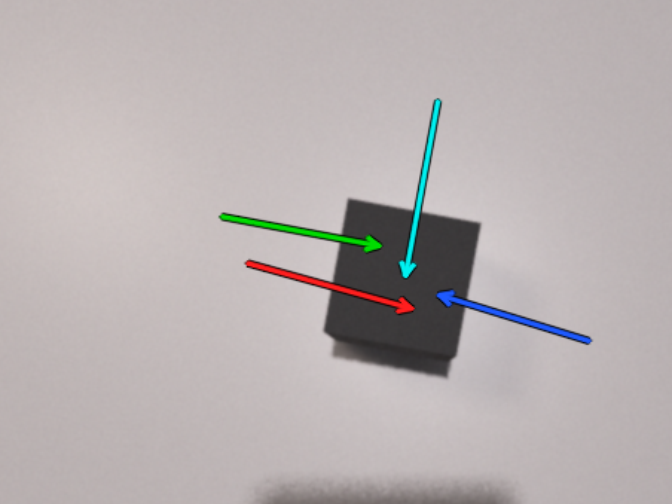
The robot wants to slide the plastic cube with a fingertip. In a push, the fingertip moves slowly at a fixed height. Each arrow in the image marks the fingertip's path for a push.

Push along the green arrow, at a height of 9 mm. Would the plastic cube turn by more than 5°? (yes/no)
yes
